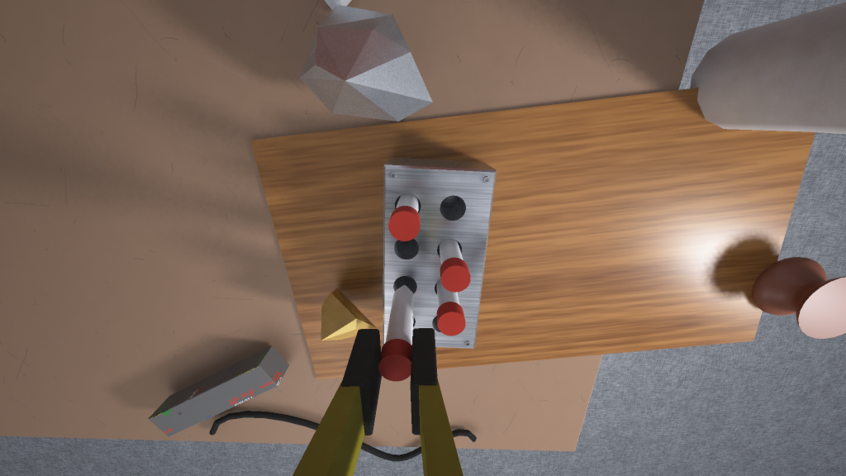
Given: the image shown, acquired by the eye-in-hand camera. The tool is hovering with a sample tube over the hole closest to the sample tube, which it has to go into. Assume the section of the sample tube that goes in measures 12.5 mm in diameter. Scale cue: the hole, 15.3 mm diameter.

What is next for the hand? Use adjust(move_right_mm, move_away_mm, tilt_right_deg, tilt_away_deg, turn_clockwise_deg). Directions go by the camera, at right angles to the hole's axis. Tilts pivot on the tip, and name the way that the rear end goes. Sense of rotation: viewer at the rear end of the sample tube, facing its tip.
adjust(0.4, 0.3, 0, -1, 0)
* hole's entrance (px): (405, 286)
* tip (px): (404, 287)
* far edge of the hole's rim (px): (404, 296)
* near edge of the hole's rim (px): (406, 276)
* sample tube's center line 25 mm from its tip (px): (402, 309)
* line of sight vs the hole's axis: 28.8°
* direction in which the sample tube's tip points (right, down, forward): [0.00, -0.36, 0.93]
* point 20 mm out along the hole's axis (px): (403, 303)
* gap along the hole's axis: 1 mm
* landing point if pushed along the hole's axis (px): (404, 286)
